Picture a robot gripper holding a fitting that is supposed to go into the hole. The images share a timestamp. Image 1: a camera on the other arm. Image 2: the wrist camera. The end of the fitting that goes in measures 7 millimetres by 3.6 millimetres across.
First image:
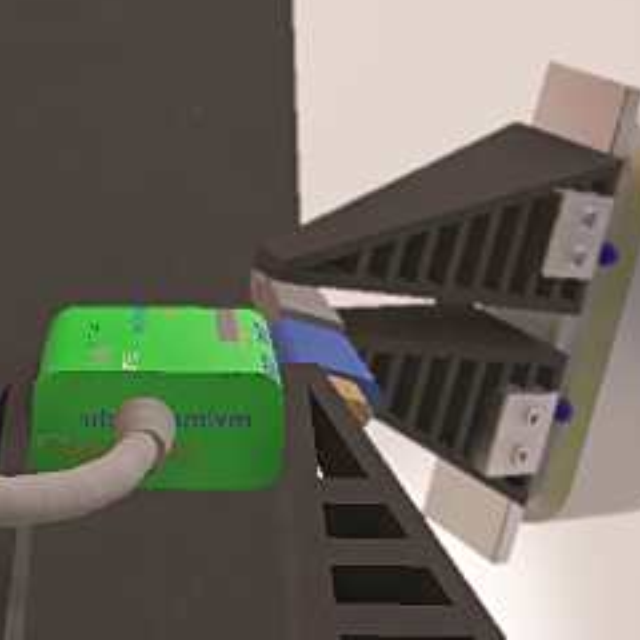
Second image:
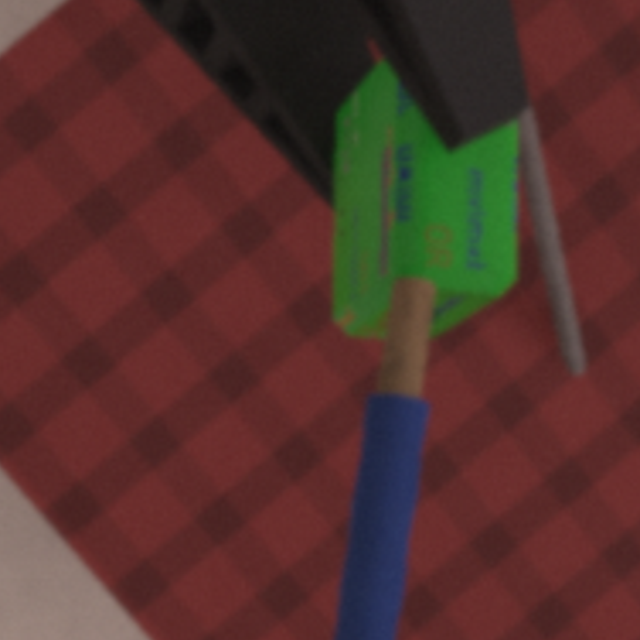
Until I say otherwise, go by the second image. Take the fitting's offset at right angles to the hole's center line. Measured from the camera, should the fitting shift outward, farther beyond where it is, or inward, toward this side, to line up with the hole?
Outward
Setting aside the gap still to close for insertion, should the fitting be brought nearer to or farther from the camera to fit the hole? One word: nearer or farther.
farther
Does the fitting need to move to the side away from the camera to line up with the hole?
Yes
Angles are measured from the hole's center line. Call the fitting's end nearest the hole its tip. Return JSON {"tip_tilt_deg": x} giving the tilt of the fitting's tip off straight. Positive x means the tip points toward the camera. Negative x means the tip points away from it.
{"tip_tilt_deg": -3}
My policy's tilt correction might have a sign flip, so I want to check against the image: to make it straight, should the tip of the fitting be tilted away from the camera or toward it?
The tip should be tilted toward the camera.
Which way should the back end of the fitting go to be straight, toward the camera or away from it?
Away from the camera, by 3°.
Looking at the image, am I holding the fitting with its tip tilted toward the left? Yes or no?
No
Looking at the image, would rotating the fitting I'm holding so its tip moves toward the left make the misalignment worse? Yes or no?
No
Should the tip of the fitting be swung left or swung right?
It should be swung left.
